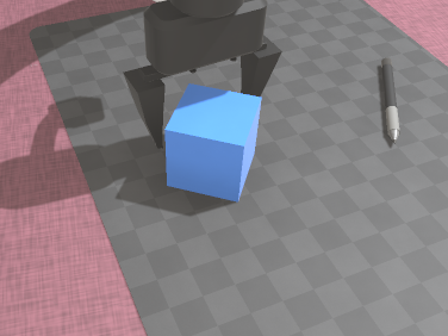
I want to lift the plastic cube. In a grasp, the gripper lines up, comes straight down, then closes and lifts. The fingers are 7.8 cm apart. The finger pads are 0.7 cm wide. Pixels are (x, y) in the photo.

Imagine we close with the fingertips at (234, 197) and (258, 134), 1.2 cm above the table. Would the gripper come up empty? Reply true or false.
false
